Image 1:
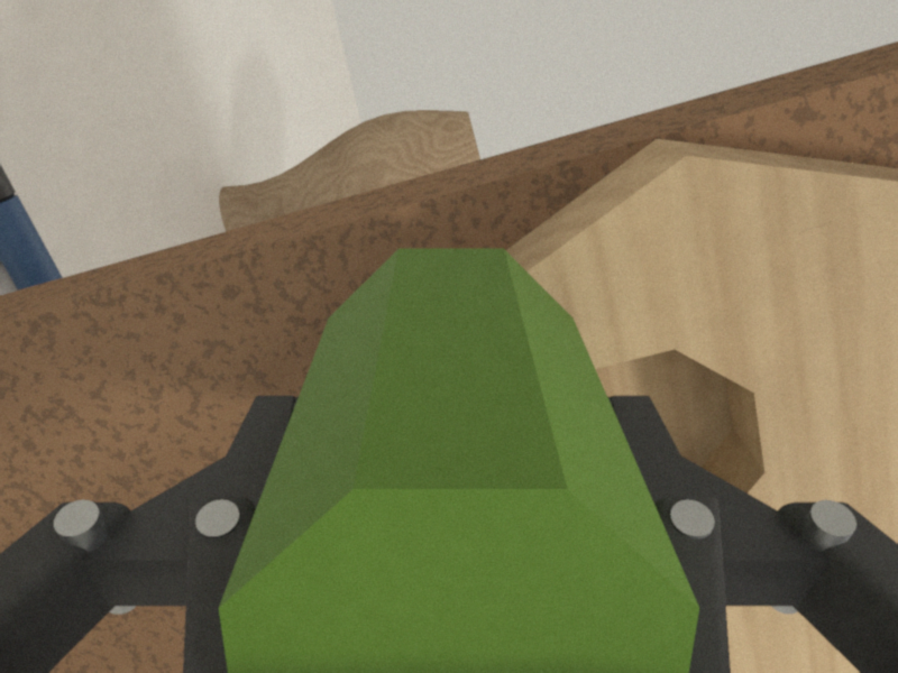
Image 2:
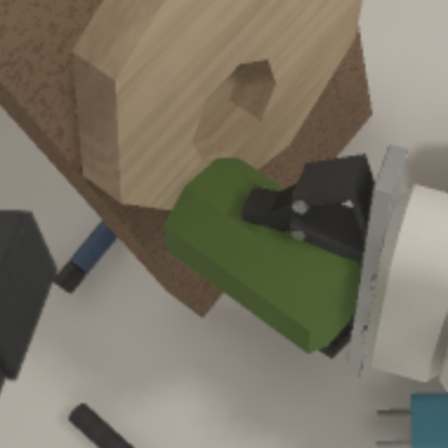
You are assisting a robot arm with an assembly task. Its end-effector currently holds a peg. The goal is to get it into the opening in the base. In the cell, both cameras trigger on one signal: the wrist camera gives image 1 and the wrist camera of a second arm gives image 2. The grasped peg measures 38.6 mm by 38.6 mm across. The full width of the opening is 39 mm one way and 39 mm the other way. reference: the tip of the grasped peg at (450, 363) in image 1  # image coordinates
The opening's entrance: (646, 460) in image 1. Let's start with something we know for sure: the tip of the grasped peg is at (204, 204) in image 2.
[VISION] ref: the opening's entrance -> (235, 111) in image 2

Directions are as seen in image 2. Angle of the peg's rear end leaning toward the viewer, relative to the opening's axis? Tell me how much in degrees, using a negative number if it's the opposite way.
0

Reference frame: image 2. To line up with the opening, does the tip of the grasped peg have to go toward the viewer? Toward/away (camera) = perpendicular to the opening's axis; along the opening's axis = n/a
yes

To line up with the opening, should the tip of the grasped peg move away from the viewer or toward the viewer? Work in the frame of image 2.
toward

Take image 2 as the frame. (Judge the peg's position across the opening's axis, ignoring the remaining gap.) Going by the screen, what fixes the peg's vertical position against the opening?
Bring it higher

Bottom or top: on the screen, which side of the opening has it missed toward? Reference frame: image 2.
bottom
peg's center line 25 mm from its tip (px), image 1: (452, 443)
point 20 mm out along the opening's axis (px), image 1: (679, 532)
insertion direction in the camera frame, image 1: [0.00, -0.39, 0.92]
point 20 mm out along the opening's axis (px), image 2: (280, 140)
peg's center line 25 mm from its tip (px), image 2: (257, 241)
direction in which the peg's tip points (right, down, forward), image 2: [-0.82, -0.50, 0.28]
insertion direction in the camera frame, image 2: [-0.82, -0.50, 0.28]
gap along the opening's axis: 1.1 mm
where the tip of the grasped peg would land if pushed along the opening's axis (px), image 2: (202, 202)
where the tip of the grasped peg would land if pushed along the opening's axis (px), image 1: (450, 361)
